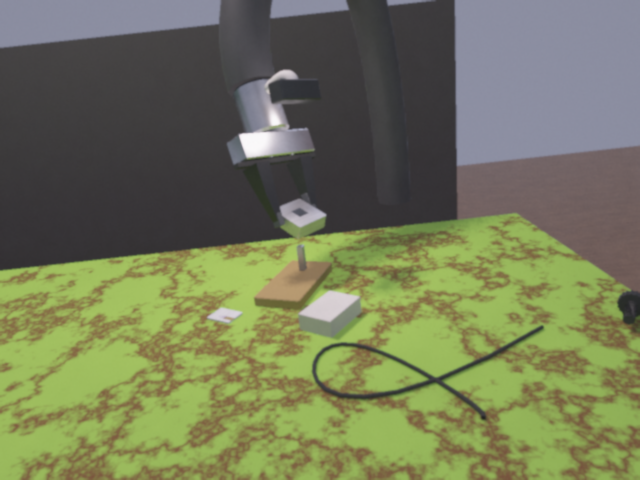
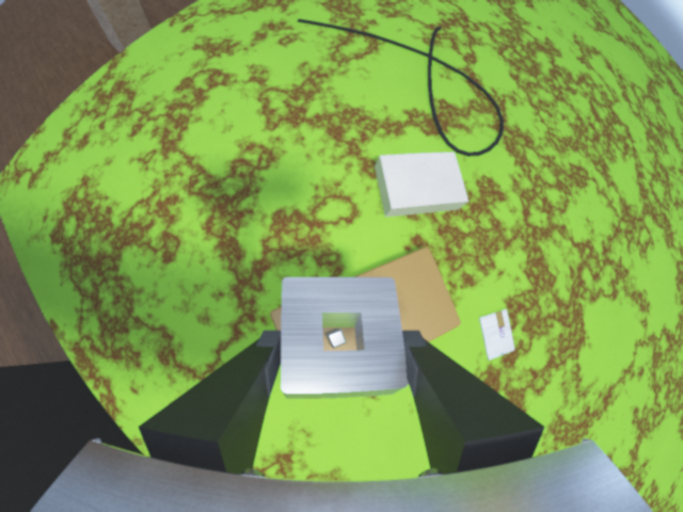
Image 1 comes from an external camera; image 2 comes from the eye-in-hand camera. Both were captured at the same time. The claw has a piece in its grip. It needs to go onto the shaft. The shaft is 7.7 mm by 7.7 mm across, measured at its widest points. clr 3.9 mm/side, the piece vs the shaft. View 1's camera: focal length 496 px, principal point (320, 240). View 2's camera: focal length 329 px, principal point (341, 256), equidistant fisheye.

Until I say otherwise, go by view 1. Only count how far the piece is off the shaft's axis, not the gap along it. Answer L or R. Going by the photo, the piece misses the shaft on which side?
R
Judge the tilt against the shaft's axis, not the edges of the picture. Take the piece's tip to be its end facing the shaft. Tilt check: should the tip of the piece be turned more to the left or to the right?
right
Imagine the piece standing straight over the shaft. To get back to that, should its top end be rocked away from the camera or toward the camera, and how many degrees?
Away from the camera, 16 degrees.
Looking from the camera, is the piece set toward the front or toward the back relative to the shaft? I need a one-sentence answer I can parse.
It is set toward the back.
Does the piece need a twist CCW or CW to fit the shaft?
It needs a 22° twist CCW.
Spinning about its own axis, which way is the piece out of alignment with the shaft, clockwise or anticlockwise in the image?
It's out clockwise.
